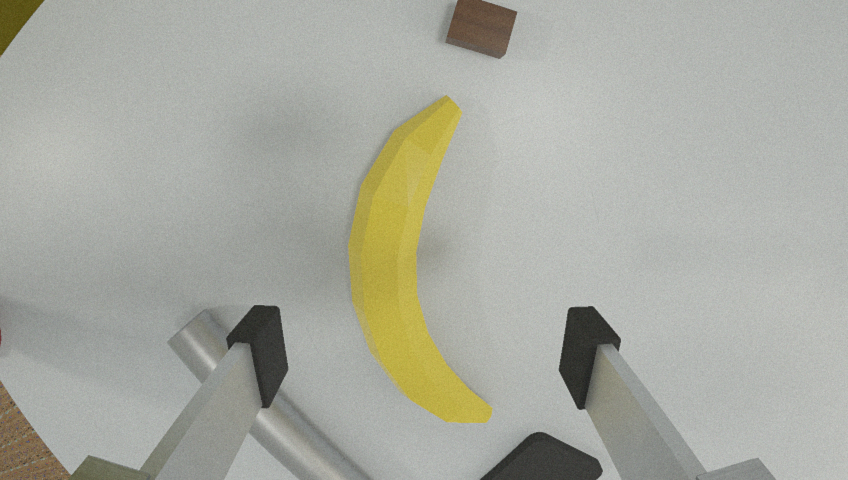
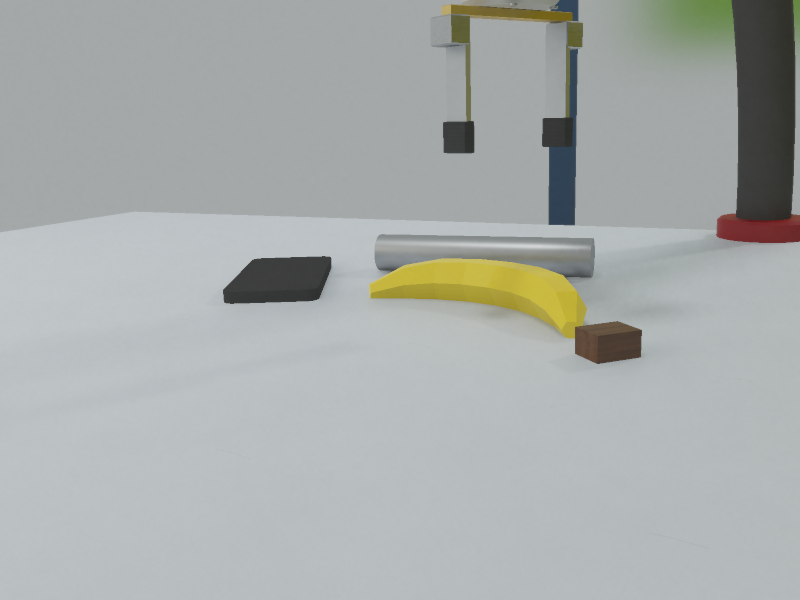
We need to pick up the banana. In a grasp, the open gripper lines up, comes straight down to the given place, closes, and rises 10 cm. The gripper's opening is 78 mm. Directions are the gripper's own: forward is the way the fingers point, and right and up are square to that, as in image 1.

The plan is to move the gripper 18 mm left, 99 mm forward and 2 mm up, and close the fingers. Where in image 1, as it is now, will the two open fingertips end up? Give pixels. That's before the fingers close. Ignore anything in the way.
[310, 238] and [467, 238]

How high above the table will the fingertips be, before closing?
10 mm

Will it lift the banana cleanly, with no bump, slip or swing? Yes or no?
Yes
